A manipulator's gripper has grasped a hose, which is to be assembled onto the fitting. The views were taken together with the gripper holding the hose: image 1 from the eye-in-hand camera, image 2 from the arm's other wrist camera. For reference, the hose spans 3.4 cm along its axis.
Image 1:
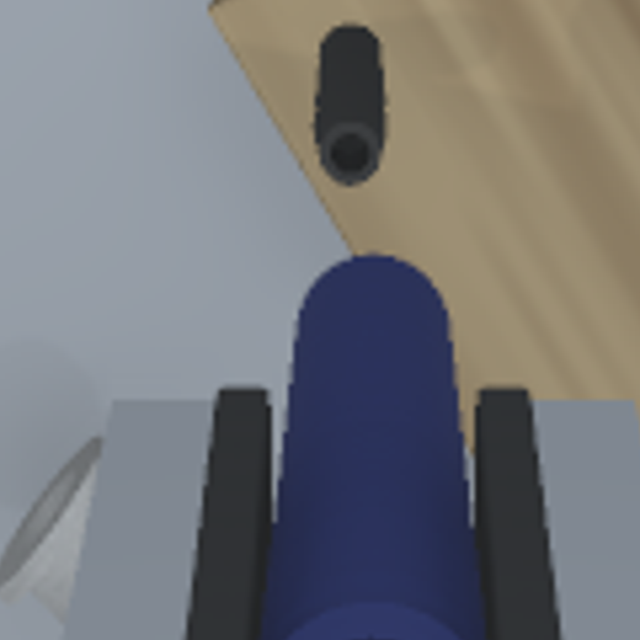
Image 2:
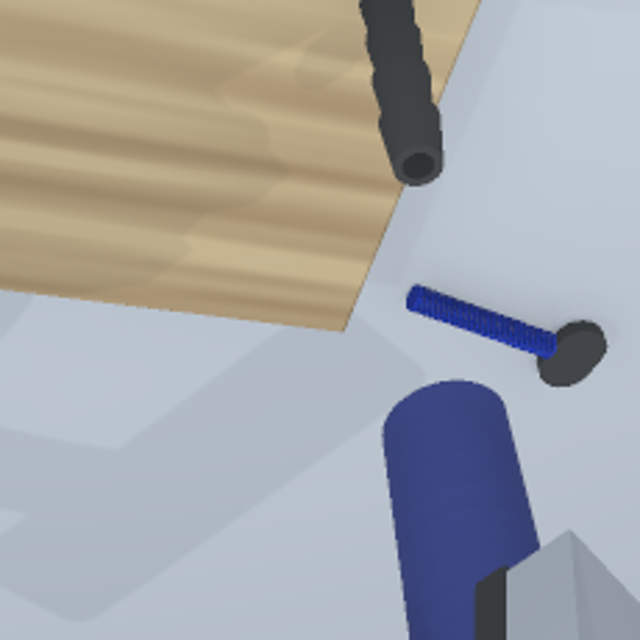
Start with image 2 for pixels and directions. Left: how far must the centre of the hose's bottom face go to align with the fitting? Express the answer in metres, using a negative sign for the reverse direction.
-0.002

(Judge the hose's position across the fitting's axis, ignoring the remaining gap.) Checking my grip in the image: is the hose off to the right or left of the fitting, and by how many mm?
Left, 2 mm

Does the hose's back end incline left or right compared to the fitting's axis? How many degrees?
right, 1 degree
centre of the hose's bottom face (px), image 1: [373, 332]
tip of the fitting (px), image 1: [350, 153]
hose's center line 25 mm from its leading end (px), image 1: [373, 587]
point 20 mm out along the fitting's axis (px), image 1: [350, 253]
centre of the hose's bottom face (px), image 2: [444, 422]
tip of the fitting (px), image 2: [418, 166]
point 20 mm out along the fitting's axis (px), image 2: [450, 326]
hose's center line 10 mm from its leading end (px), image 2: [468, 546]
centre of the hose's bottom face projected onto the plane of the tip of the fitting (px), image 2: [399, 167]
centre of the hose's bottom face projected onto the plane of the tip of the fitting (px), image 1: [367, 169]
